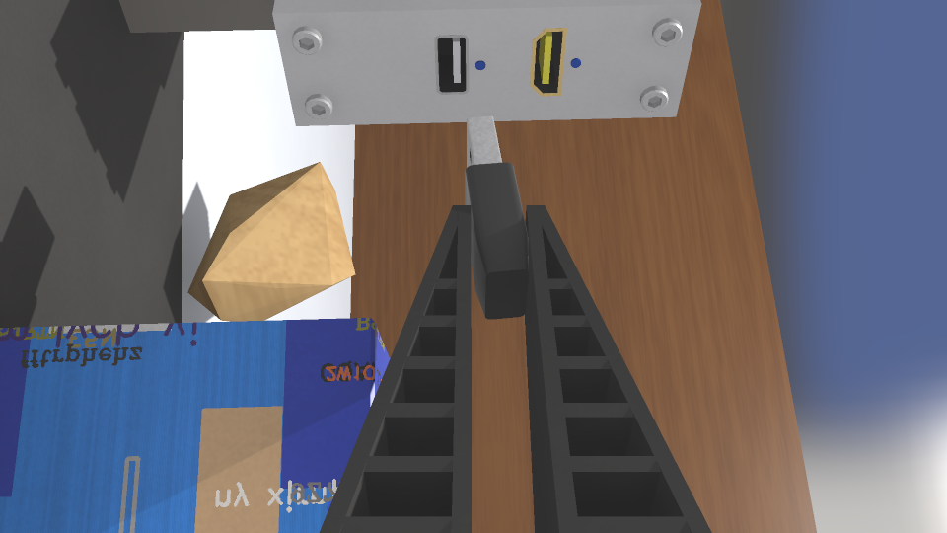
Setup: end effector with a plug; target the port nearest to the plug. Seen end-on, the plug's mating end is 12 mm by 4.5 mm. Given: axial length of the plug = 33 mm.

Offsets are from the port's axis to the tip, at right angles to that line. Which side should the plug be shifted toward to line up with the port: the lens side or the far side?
the far side

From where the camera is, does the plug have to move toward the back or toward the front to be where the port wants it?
back

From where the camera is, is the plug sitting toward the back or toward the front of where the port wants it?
front

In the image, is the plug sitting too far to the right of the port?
Yes

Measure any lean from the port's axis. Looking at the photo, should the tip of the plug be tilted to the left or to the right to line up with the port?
To the right.

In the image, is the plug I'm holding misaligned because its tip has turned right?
No
